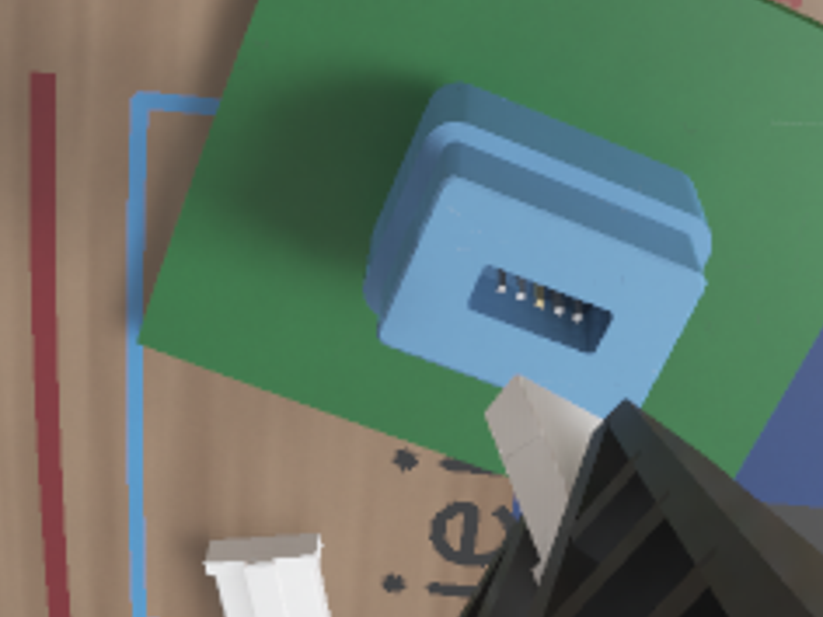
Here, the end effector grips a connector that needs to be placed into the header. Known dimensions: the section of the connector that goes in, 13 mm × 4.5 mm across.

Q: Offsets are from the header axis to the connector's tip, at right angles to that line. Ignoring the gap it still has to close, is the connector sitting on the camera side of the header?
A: Yes
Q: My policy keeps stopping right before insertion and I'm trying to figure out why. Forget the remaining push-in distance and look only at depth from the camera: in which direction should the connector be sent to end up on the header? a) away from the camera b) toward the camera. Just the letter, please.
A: a
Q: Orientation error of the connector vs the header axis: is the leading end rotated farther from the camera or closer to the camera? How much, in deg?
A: 3.2 degrees closer
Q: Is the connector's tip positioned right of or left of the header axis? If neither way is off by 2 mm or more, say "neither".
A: neither
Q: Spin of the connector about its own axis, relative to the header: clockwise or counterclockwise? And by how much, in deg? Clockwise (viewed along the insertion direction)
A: 13.5 degrees clockwise
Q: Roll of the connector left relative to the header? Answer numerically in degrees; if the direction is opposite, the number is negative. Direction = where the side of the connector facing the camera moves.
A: -13.5
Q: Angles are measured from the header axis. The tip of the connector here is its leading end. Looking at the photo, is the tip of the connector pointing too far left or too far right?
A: It's pointing too far left.
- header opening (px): (540, 310)
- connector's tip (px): (561, 425)
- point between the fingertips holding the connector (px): (606, 493)
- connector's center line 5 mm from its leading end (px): (577, 460)
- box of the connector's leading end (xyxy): [481, 370, 638, 477]
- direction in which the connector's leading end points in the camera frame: [-0.27, -0.49, 0.83]
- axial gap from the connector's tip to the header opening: 24.3 mm
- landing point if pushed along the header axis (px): (549, 294)
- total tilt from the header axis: 11.9 degrees
